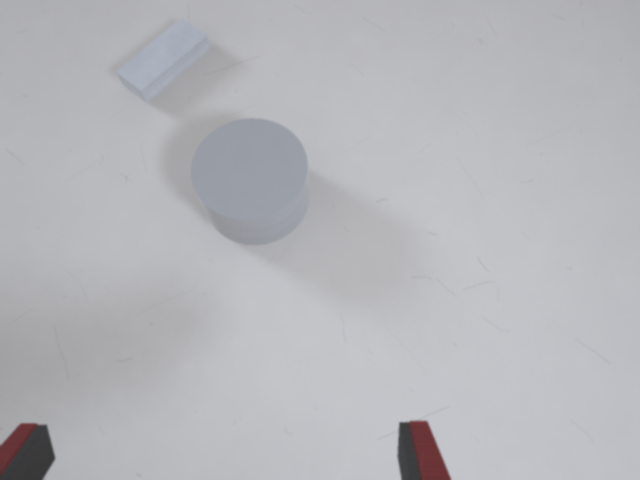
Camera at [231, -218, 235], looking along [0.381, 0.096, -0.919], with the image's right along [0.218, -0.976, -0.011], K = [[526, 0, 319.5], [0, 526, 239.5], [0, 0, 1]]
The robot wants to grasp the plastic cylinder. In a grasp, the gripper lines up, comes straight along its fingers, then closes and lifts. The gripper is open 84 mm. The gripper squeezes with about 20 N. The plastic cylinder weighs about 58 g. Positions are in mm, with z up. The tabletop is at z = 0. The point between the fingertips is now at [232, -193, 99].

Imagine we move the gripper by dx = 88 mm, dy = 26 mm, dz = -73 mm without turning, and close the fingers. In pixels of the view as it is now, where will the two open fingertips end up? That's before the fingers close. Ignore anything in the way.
[159, 226] and [350, 224]

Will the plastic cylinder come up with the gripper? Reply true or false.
false
